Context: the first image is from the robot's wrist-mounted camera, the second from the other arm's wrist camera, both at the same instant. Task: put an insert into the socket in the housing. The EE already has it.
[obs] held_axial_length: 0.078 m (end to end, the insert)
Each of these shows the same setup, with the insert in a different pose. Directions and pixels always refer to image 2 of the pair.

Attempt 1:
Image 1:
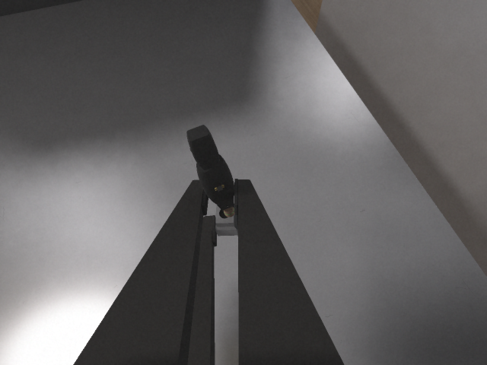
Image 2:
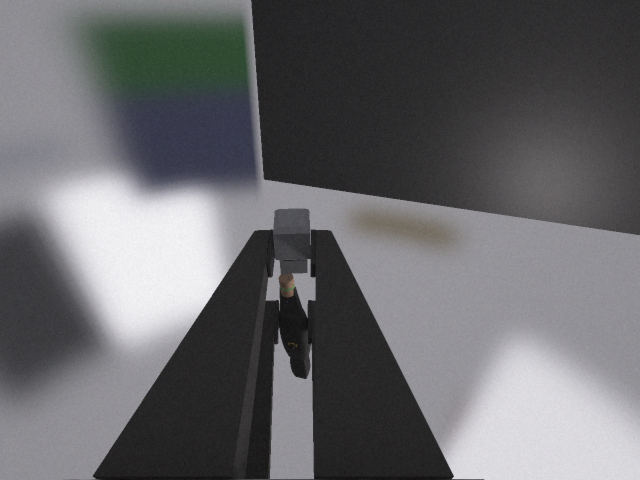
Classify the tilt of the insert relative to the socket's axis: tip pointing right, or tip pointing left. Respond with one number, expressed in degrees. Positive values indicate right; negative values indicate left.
-4
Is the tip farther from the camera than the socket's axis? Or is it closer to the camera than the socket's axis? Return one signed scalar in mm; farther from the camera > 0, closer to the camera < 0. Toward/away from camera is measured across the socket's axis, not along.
-2
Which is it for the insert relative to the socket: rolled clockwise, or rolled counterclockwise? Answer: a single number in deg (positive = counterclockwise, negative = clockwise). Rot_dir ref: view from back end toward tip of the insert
20
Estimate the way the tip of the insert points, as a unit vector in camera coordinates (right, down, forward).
[-0.07, -0.78, -0.62]

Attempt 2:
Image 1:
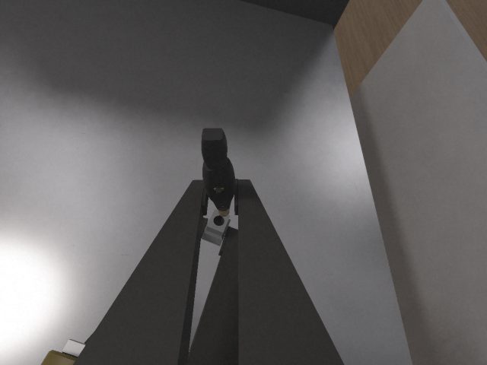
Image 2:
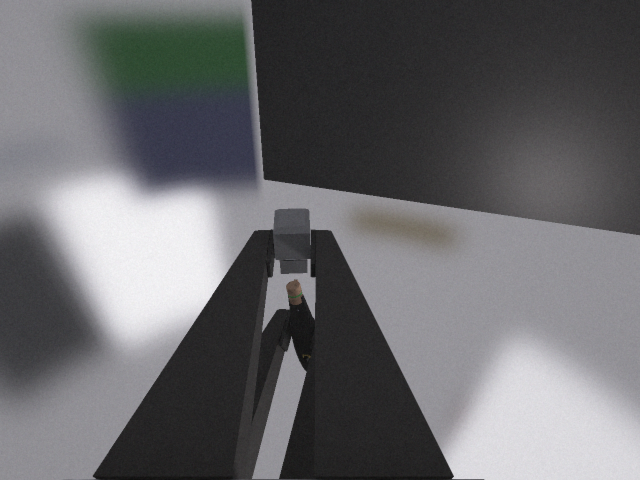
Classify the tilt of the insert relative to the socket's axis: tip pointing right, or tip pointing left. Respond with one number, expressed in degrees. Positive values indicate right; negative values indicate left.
-9
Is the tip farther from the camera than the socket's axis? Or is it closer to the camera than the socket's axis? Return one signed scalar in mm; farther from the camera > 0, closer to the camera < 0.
1
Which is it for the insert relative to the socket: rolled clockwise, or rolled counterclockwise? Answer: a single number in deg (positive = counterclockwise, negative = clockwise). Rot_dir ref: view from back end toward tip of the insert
20
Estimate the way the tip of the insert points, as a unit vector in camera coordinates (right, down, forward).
[-0.17, -0.84, -0.51]
